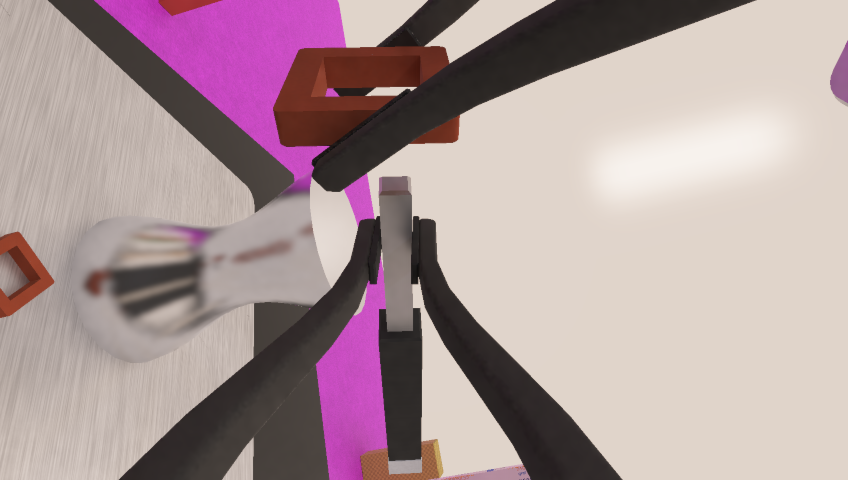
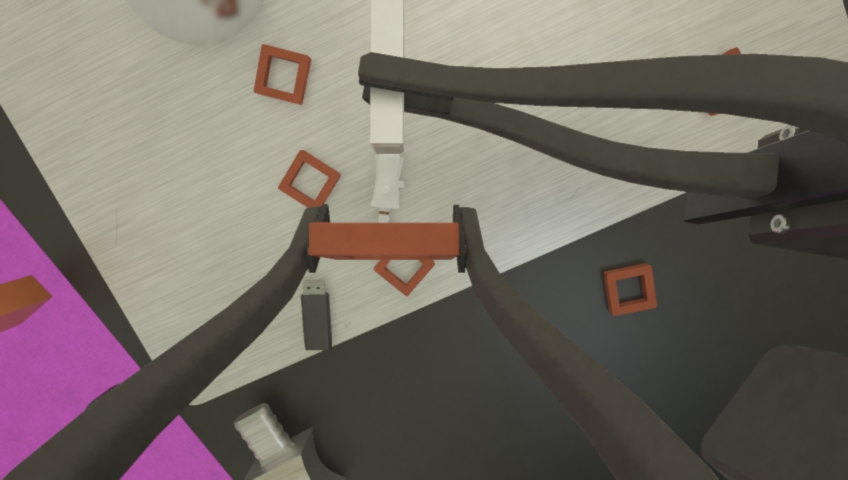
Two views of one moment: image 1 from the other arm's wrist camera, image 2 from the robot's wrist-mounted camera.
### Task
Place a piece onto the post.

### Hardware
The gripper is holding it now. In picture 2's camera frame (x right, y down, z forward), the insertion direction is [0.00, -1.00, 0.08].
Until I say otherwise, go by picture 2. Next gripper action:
It's lined up and straight, so slide it straight on.
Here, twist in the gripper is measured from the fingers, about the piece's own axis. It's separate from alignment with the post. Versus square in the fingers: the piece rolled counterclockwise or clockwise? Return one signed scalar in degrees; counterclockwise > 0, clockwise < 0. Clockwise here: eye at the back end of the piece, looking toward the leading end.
1
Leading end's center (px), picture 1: [372, 107]
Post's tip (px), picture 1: [394, 183]
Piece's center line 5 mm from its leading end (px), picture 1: [370, 80]
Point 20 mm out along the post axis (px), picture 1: [391, 89]
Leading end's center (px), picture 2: [389, 229]
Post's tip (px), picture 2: [387, 150]
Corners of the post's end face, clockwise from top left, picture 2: [373, 147], [399, 147], [400, 153], [376, 153]
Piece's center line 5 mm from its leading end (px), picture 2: [389, 252]
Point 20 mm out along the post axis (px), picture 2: [387, 243]
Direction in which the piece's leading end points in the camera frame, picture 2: [0.00, -1.00, 0.08]
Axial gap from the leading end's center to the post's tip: 16.8 mm
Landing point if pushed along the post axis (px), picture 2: [390, 154]
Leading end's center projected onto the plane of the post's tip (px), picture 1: [377, 184]
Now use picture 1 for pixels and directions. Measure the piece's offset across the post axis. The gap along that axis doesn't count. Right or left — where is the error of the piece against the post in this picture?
Left
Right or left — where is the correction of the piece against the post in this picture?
Right
